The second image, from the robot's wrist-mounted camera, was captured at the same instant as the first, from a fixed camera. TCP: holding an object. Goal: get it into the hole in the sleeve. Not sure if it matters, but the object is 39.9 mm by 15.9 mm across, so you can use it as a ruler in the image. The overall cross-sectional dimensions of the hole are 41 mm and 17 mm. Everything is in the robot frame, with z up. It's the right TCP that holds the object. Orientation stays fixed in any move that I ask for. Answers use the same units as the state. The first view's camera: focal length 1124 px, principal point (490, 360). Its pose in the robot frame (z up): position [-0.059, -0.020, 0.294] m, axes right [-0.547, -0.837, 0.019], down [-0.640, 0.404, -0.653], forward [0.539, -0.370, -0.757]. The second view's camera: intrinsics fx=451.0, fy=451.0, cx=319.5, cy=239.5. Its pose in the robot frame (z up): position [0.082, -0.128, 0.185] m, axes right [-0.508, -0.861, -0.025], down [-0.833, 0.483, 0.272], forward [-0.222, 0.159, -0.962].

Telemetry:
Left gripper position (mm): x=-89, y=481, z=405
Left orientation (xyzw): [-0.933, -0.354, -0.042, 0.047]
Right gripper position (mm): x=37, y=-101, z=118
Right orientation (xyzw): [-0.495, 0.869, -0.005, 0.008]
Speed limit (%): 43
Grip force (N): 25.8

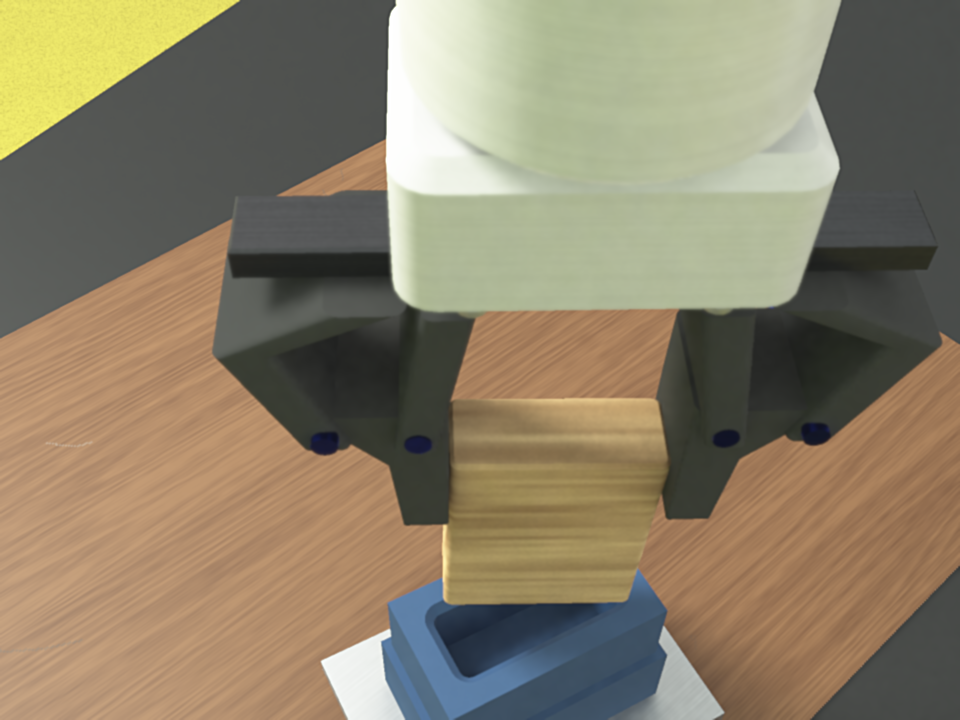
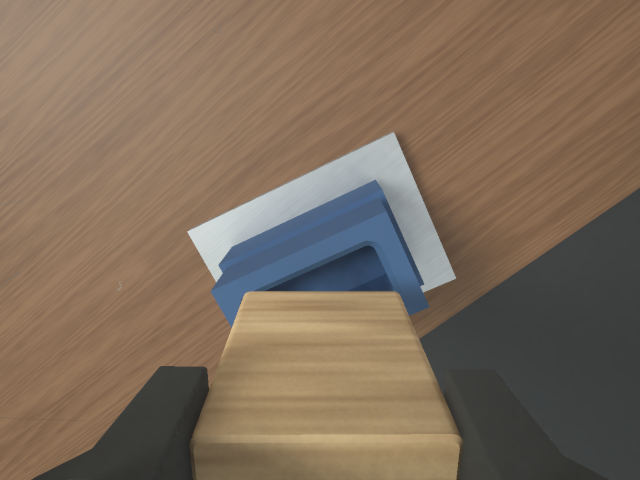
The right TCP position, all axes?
x=37, y=-101, z=118

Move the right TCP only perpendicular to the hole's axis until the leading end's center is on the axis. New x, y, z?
x=37, y=-100, z=118

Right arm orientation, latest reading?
[-0.495, 0.869, -0.005, 0.008]

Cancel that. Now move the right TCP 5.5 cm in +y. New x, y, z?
x=37, y=-46, z=118
